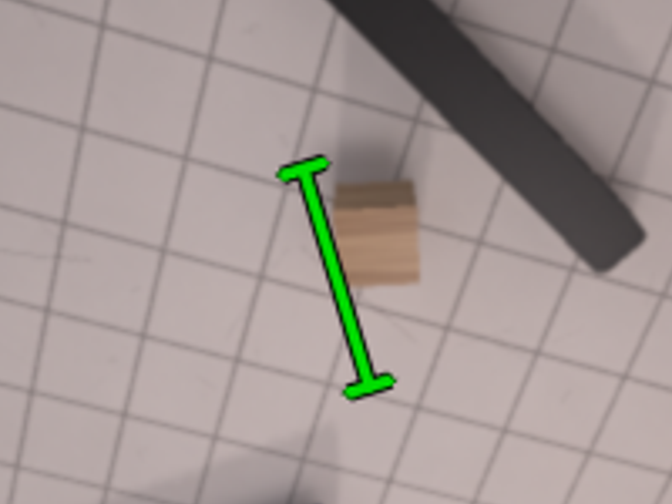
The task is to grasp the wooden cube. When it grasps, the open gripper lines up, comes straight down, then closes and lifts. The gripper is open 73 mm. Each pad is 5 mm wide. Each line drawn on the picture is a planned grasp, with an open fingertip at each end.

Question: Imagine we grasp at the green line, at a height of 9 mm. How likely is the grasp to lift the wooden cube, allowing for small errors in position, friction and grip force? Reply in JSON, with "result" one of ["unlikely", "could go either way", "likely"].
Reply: {"result": "unlikely"}
